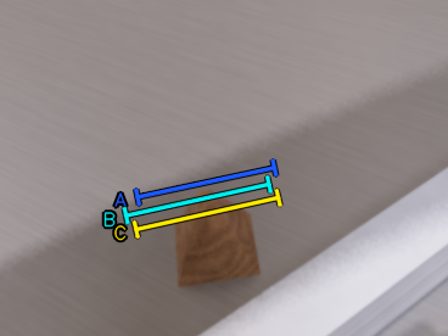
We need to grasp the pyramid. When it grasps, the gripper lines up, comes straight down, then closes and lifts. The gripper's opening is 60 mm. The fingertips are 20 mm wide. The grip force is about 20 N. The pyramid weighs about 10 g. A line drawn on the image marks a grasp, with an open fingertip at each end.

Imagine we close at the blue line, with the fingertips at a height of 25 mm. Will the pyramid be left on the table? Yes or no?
Yes
